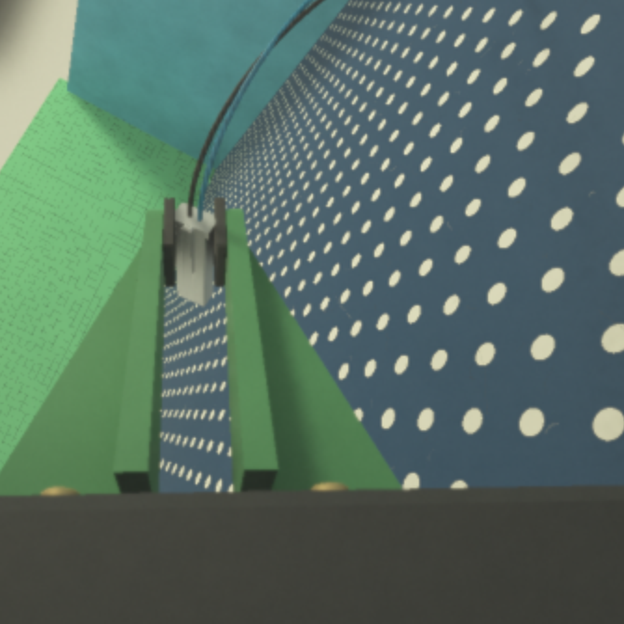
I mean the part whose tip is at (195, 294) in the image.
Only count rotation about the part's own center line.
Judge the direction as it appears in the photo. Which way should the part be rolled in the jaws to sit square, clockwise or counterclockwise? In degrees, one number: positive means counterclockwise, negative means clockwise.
29
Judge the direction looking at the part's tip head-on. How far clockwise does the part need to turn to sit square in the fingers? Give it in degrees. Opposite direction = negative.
29
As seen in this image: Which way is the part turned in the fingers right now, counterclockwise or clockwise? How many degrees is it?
29° clockwise
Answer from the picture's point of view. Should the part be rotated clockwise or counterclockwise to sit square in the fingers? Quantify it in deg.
29° counterclockwise
